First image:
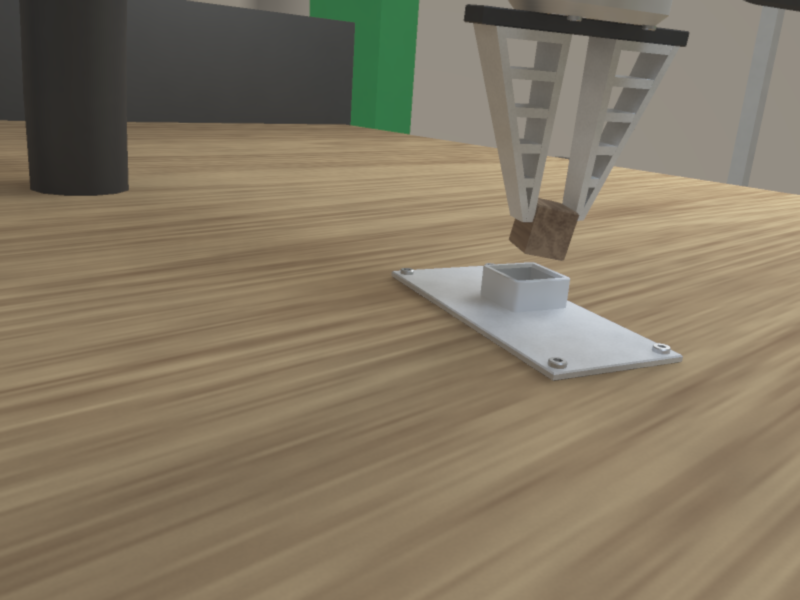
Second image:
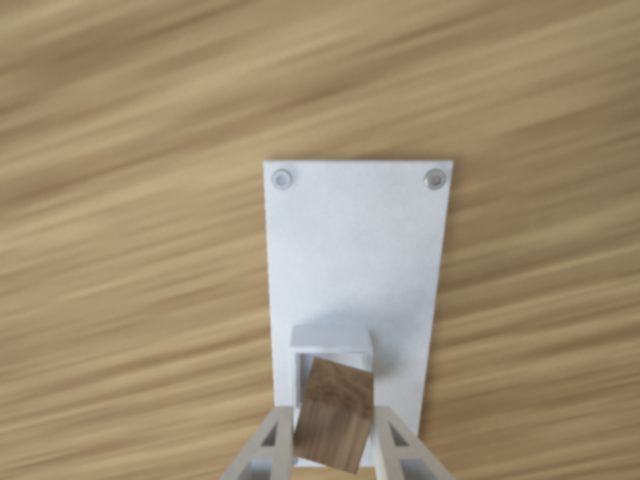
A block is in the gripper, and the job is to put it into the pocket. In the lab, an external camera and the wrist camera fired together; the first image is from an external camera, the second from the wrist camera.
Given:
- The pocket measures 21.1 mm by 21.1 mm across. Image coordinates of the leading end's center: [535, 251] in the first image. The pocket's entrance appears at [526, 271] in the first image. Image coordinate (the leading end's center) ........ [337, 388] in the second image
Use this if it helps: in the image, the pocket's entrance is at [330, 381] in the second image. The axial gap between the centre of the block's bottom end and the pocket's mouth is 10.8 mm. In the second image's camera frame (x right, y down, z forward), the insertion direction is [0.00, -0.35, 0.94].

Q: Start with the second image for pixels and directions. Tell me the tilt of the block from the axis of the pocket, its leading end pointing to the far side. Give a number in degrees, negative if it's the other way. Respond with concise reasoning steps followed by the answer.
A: If it were straight, the block would be seen about 42° from end-on
It's seen about 36° from end-on
Its rear end leans 42 - 36 = 6° to the near side, so its leading end points to the far side
Final answer: +6
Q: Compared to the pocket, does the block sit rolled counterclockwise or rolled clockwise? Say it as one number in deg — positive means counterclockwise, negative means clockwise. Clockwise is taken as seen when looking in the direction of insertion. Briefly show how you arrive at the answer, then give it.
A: Across its leading end, its midline runs from [310, 380] to [364, 396]
Matched to the pocket, that would run from [309, 385] to [364, 391]
So it's rolled about 12° clockwise
Final answer: -12
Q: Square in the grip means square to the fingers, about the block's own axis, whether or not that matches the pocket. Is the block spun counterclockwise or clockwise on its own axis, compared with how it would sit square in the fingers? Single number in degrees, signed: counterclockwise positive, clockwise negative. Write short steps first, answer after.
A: Across its leading end, its midline runs from [310, 380] to [364, 396]
Square in the fingers, that would run from [309, 385] to [364, 391]
So it's rolled about 13° clockwise
Final answer: -13
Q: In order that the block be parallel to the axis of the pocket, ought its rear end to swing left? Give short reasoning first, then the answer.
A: Leading end at [337, 388]
20 mm back along its center line: [330, 437]
If it were straight, that would be at [341, 444]
The difference has a component of 11.0 px left
At about 3.92 px/mm, that's 11.0 / 3.92 = 2.8 mm
Its rear end leans asin(2.8 / 20) = 8° that way, so its leading end points right
Final answer: no
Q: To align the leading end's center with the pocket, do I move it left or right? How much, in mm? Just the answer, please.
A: 1.9 mm left
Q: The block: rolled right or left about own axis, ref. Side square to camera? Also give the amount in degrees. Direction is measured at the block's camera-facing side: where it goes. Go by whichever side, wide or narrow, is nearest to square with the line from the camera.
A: 6° right
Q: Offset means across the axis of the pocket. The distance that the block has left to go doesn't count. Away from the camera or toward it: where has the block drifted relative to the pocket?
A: Toward it
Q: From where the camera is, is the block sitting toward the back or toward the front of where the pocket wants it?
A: front
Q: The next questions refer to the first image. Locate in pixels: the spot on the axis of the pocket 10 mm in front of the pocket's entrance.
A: [528, 249]
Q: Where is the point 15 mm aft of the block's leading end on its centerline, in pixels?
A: [546, 216]
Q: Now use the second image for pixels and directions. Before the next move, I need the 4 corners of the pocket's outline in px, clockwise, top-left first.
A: [299, 355], [363, 355], [360, 405], [299, 405]
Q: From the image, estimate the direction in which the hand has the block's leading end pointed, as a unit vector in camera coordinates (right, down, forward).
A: [0.15, -0.25, 0.96]
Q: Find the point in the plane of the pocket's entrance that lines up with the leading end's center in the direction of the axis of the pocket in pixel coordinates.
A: [335, 365]
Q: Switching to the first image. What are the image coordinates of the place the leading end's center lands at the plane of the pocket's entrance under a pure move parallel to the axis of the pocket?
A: [532, 275]
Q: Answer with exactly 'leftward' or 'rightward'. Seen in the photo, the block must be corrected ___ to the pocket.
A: leftward
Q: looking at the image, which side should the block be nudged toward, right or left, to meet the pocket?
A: left
